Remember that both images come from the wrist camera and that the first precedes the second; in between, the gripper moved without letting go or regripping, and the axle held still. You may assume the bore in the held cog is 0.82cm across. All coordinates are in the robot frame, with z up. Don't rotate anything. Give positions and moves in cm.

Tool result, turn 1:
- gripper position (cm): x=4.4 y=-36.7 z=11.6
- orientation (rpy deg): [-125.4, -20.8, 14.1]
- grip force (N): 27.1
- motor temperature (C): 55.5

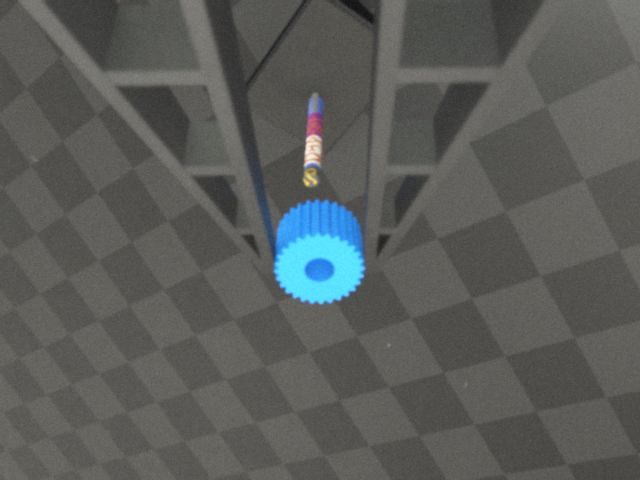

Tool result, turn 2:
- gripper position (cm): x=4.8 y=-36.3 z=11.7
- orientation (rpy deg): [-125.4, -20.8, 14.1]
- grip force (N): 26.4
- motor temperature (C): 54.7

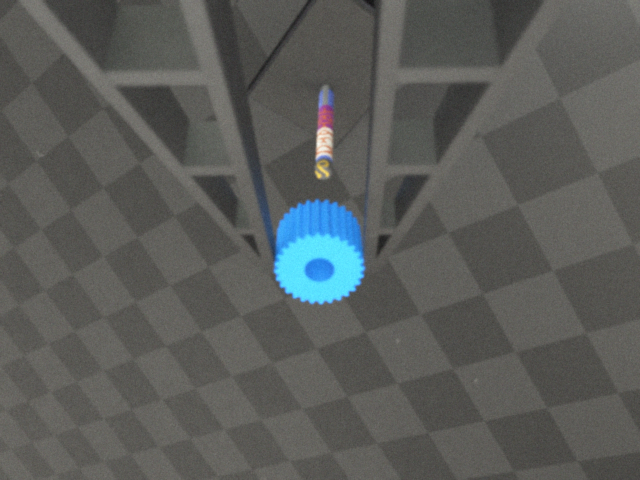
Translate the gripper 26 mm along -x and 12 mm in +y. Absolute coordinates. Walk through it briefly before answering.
Now at x=4.8 y=-36.3 z=11.7
Move by x=-2.6 y=1.2 z=0.0
x: 4.8 - 2.6 = 2.2
y: -36.3 + 1.2 = -35.1
z: 11.7 + 0.0 = 11.7
So: x=2.2 y=-35.1 z=11.7

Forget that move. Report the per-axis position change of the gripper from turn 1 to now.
x=0.4 y=0.4 z=0.1
